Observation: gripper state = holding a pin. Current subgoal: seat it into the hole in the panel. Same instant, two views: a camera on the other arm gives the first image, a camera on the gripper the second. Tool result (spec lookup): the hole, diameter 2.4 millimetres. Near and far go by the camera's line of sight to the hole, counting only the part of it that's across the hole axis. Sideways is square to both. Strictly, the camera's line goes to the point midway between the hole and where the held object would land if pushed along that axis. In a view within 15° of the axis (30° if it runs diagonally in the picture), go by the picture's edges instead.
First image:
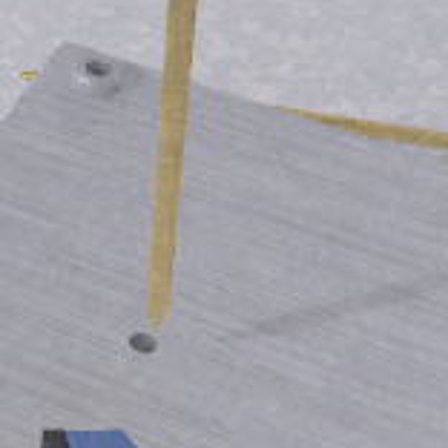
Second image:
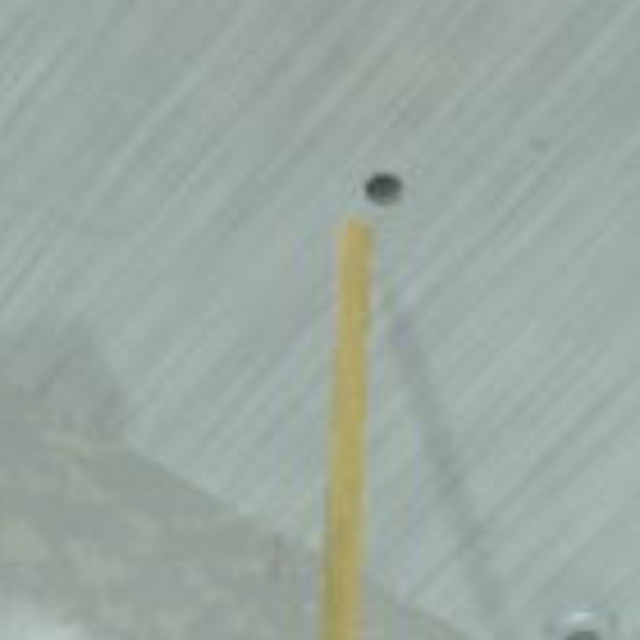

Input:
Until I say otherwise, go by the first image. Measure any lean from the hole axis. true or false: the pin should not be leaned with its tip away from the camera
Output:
true
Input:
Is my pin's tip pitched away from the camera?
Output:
Yes.
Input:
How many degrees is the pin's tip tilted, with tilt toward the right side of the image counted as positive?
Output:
10°
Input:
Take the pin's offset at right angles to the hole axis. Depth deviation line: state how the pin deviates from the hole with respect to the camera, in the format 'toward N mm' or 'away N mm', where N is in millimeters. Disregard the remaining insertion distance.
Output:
toward 2 mm
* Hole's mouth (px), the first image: (143, 342)
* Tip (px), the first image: (155, 329)
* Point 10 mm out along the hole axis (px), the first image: (174, 249)
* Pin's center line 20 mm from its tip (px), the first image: (172, 130)
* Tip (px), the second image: (355, 216)
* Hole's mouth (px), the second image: (384, 189)
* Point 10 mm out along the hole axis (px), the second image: (383, 287)
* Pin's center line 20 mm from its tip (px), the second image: (348, 368)
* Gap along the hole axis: 3 mm
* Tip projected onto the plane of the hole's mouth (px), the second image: (355, 185)
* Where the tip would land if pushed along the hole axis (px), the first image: (145, 358)
